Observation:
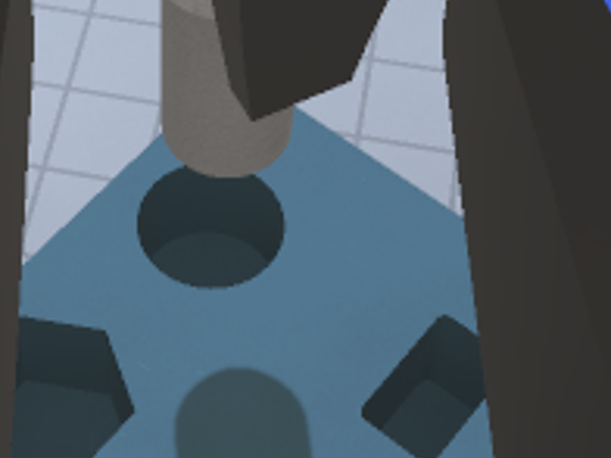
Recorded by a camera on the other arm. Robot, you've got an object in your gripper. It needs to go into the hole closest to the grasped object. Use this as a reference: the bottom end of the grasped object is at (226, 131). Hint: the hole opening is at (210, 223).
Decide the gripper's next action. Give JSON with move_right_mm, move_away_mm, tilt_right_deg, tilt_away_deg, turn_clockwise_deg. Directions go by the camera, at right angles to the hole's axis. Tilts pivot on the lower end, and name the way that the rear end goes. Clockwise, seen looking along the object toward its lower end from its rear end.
{"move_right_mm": -1.7, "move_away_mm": 1.2, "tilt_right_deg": 0, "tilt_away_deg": 0, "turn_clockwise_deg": 0}
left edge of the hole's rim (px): (136, 220)
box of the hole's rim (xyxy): [136, 162, 284, 288]
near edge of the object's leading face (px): (224, 173)
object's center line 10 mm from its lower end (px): (228, 89)
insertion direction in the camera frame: [0.00, 0.62, 0.78]
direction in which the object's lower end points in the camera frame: [0.00, 0.62, 0.79]
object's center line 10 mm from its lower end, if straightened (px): (228, 89)
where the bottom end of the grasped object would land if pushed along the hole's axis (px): (221, 230)
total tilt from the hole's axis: 0 degrees
